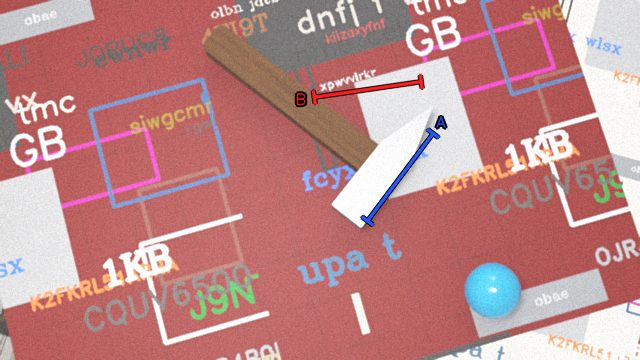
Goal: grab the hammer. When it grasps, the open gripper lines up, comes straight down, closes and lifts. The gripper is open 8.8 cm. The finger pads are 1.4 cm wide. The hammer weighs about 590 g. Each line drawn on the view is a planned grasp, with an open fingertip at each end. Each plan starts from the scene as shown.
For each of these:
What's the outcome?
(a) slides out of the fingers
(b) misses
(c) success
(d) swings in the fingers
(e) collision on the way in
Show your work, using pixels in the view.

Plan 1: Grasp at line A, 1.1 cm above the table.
Open fingertips: (367, 220) and (433, 133)
Way in: a finger hits the hammer at (361, 213).
Answer: e

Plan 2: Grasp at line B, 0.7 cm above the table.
Open fingertips: (314, 97) and (421, 81)
Way in: a finger hits the hammer at (313, 94).
Answer: e
